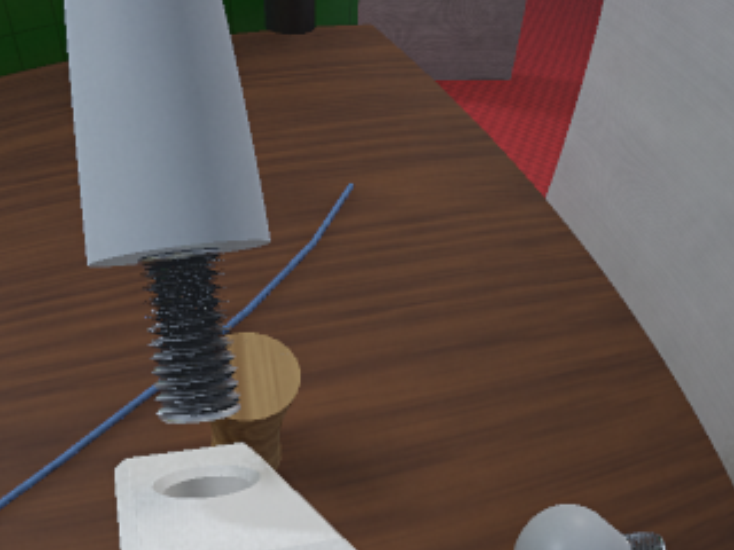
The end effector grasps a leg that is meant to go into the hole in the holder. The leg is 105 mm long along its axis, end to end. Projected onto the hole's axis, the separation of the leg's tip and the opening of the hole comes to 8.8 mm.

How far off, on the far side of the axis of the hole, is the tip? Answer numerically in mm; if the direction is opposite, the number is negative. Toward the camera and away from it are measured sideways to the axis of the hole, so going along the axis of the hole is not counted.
-2

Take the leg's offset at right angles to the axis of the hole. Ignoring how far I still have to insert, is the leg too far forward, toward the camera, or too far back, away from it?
It's too far forward.

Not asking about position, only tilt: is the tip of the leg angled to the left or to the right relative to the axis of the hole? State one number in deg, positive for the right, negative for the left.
1

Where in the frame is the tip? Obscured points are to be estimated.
(200, 414)

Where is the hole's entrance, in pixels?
(206, 480)

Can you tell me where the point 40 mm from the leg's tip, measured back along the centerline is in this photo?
(154, 78)

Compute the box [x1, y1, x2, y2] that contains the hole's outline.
[162, 467, 250, 495]

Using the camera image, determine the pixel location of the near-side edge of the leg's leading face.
(200, 422)

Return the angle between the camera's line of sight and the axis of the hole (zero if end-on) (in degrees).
73 degrees

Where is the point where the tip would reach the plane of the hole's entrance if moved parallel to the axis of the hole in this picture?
(207, 486)

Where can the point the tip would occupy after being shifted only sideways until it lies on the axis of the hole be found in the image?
(199, 410)

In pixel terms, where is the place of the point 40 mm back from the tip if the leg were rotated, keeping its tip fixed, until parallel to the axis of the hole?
(160, 77)

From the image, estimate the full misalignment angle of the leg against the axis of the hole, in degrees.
1 degree

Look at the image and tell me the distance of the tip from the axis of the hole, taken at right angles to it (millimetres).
2 mm
